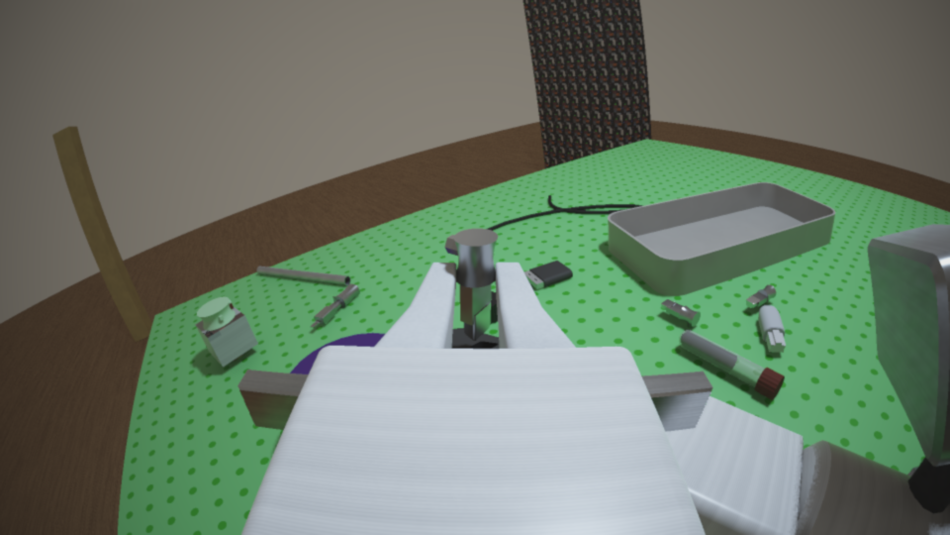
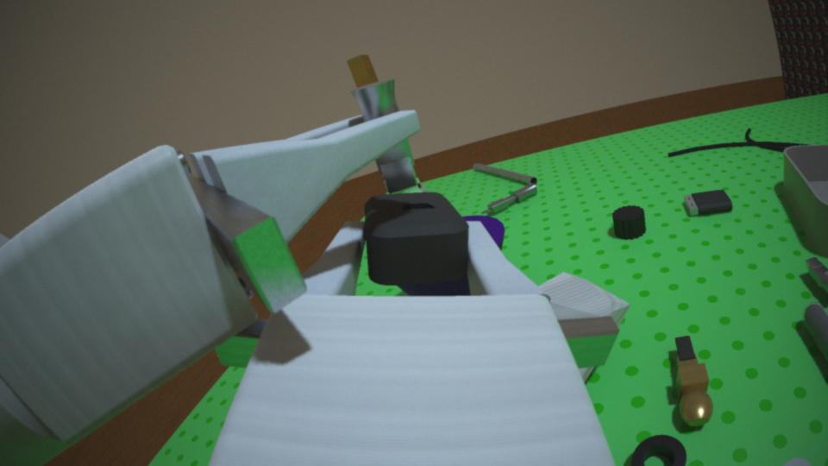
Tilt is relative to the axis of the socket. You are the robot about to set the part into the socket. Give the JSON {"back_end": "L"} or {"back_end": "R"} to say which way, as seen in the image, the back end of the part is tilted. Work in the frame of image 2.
{"back_end": "L"}
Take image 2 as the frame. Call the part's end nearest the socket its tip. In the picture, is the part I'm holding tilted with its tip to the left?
No
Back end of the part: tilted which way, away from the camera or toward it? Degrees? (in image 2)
Toward the camera, 8°
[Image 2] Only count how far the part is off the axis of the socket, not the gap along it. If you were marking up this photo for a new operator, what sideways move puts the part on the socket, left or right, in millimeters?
Right, 4.6 mm
